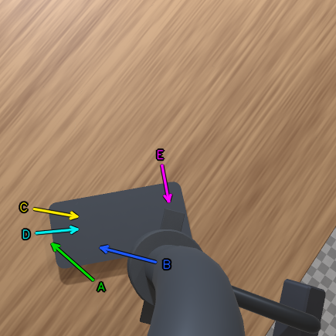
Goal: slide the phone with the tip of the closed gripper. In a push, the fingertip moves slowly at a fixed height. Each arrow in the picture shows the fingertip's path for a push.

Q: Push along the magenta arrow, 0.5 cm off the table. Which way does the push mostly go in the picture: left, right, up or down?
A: down

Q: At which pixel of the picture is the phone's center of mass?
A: (119, 224)

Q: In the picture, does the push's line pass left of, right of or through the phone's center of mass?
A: Right of it

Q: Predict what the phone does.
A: It slides, and turns clockwise by about 15° (seen from above).
